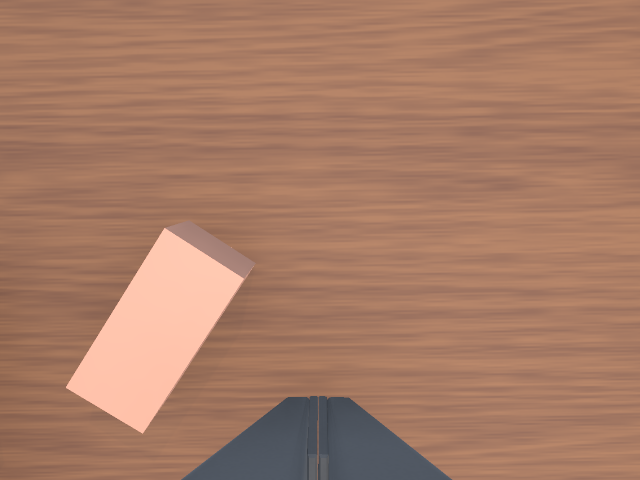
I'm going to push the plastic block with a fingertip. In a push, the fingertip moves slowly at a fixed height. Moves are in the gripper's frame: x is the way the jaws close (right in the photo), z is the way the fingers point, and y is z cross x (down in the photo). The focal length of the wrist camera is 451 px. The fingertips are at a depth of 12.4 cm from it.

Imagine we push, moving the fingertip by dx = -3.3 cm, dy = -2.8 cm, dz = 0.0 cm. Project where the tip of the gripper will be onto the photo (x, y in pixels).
(195, 310)

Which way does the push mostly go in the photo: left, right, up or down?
left

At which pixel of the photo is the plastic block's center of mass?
(167, 321)

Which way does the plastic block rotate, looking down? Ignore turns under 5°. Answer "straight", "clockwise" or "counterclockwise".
counterclockwise

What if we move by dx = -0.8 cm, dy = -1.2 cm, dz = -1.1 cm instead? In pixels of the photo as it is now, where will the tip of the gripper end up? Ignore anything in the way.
(284, 384)
